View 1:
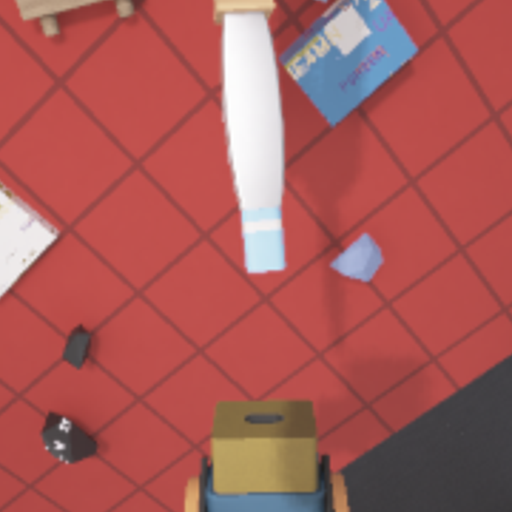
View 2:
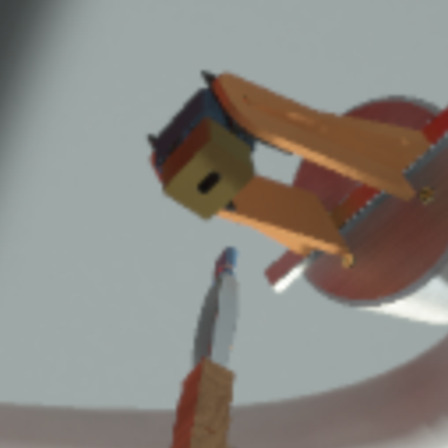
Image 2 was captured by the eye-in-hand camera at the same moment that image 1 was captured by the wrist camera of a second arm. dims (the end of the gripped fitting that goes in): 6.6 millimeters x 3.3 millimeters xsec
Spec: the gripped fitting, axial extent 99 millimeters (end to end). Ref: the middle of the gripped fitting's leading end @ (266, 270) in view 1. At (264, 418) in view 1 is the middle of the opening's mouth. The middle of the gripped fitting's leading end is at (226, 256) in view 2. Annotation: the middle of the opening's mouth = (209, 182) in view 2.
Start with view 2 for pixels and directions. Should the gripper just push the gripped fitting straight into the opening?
Not yet. Swing the gripped fitting's back end 10° right and 5° to the far side, pivoting on its tip. Roll it 9° clockwise, as seen from its back end. Shift the gripped fitting 2 mm left and 1 mm to the near side. Then push it straight in.
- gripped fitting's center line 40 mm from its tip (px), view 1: (243, 15)
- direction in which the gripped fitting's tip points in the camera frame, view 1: [0.09, 0.97, 0.21]
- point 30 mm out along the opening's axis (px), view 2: (219, 258)
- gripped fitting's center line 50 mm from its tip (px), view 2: (202, 415)
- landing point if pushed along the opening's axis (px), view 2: (216, 183)
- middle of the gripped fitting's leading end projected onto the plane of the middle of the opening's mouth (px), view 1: (269, 422)

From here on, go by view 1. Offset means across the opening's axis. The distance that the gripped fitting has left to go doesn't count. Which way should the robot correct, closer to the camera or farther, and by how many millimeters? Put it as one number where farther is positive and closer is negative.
+2 mm

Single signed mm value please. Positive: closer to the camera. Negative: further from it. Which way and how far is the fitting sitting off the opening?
2
